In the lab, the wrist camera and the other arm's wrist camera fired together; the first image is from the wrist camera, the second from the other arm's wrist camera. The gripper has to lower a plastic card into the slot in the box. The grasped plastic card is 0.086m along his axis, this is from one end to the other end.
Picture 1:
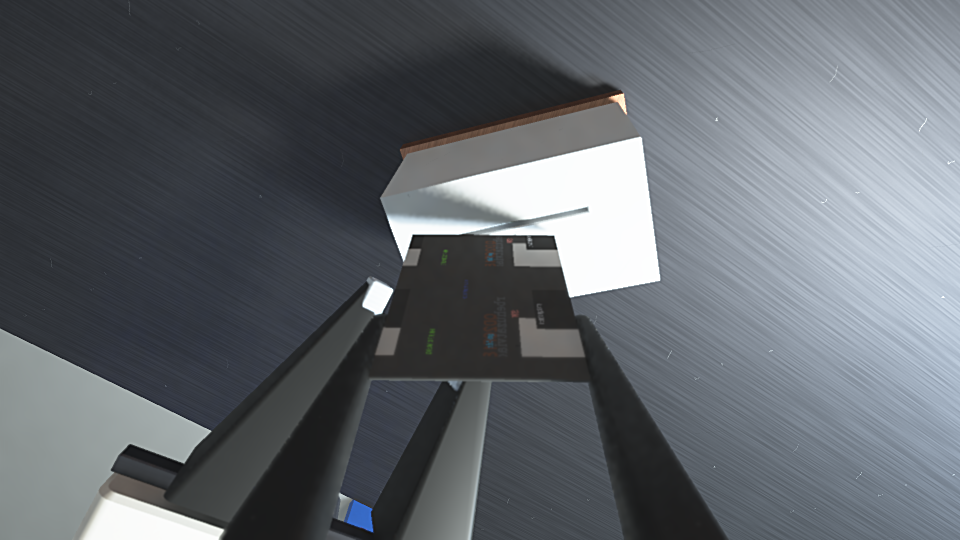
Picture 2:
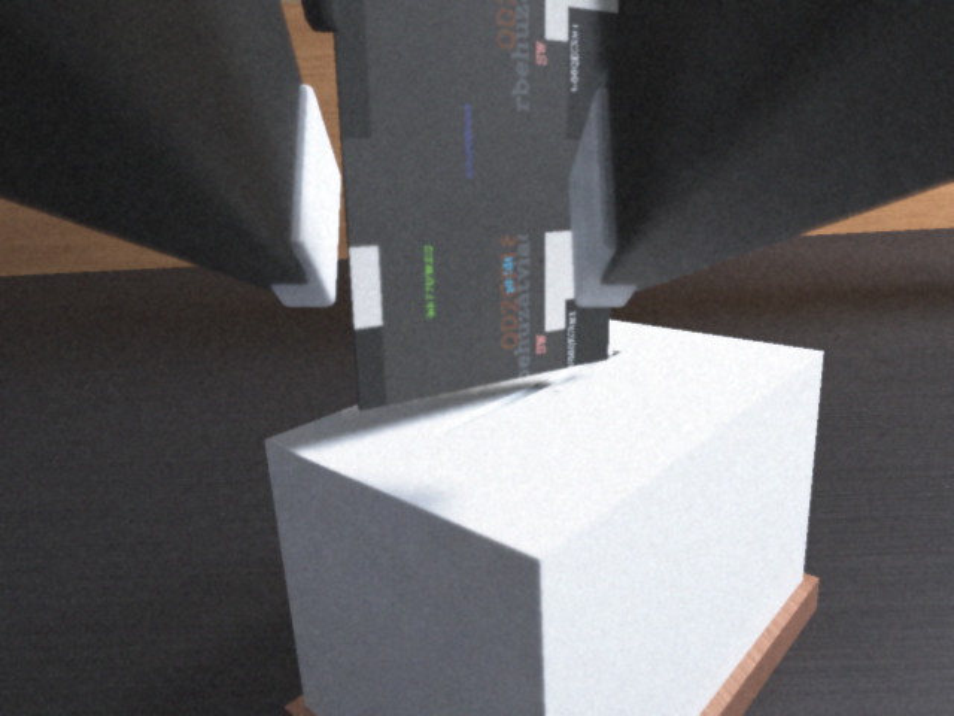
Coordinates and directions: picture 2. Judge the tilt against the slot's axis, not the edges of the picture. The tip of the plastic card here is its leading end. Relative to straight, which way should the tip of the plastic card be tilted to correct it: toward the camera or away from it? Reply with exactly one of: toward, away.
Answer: away
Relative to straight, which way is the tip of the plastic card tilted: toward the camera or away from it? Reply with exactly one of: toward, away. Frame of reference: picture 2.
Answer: toward
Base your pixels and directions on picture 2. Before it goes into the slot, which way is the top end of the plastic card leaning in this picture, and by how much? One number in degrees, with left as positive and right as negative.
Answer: -2°
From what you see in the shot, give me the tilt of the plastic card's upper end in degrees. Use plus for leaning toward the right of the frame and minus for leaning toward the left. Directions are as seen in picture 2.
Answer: 2°
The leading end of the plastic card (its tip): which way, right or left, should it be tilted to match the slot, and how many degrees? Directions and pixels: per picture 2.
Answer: Right, 2°
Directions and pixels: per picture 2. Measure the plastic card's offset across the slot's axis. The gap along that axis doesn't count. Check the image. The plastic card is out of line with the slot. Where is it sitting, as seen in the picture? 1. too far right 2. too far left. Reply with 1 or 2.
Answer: 2
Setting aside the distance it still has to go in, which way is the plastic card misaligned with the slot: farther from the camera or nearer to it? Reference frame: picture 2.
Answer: Nearer
